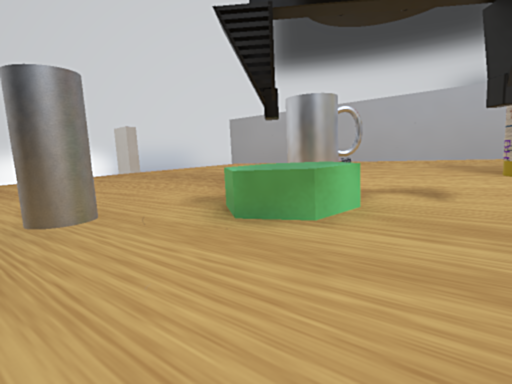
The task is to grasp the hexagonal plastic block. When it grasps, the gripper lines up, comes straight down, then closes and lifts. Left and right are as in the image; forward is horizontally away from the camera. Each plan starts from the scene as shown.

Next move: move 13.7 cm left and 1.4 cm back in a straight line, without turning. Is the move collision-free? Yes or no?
No

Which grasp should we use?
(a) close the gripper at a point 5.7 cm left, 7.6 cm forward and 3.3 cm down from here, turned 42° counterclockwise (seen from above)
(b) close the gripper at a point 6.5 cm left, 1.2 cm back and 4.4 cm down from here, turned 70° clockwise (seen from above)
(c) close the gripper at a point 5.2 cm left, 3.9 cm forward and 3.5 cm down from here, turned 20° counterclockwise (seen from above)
(c)

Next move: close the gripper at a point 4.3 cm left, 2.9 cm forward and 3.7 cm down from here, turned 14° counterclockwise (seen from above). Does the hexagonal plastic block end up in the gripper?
Yes.

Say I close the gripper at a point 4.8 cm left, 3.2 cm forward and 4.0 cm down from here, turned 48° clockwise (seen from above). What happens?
It's held firmly, and lifts cleanly.

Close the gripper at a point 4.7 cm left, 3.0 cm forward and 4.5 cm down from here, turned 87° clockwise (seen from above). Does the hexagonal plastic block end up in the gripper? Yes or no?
Yes

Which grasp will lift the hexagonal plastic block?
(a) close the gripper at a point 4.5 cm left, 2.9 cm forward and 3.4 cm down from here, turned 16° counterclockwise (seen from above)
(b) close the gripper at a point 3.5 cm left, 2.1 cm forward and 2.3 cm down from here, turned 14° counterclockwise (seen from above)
(a)
